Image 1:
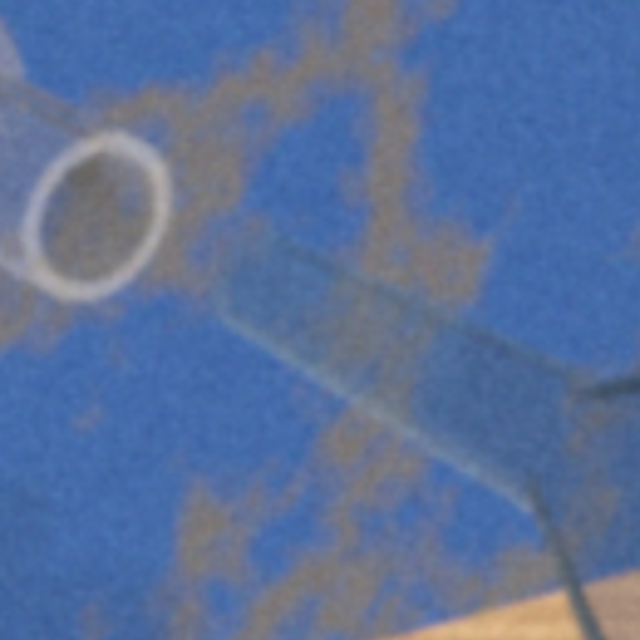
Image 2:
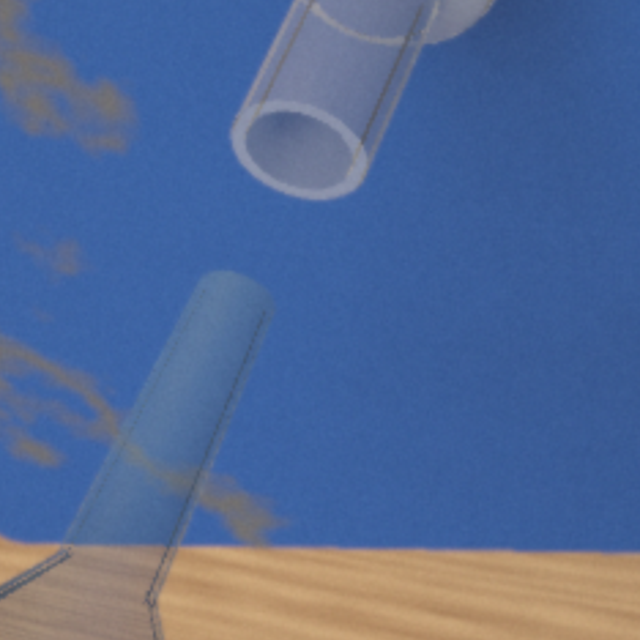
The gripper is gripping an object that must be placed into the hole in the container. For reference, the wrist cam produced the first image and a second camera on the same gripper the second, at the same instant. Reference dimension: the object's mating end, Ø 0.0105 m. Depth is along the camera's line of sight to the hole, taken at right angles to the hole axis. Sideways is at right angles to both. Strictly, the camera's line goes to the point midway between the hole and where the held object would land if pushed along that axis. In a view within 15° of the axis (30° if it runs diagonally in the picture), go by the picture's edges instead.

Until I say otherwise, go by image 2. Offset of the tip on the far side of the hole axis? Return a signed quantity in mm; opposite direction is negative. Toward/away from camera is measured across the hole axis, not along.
1.5

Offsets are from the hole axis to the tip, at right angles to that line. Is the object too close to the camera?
No.

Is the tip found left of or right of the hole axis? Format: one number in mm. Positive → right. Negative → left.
0.6

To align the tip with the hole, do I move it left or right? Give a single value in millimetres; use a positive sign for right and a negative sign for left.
-0.6
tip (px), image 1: (253, 278)
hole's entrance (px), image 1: (98, 217)
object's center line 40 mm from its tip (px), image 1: (622, 475)
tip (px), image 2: (236, 296)
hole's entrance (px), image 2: (298, 151)
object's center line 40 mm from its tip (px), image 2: (87, 618)
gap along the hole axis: 19.8 mm
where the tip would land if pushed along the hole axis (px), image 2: (299, 161)
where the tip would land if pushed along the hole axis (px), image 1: (107, 201)
